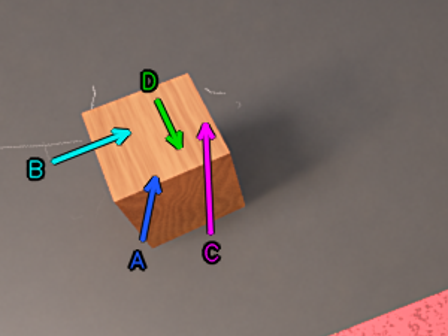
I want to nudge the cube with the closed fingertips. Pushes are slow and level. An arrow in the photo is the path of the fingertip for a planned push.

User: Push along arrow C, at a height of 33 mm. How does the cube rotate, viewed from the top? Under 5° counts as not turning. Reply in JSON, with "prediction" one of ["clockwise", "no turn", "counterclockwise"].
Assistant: {"prediction": "counterclockwise"}
